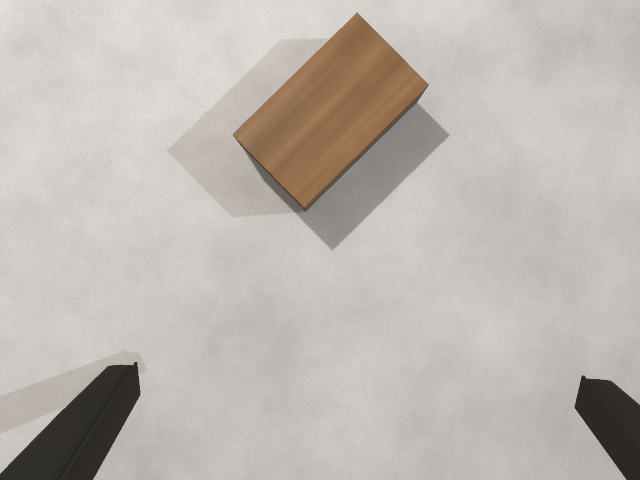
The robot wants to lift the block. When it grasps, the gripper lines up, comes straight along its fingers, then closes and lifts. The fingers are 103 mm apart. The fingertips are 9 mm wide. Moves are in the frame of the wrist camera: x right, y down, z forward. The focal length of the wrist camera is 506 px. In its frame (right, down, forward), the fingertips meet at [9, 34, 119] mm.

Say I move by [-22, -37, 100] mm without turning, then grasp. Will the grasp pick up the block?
No
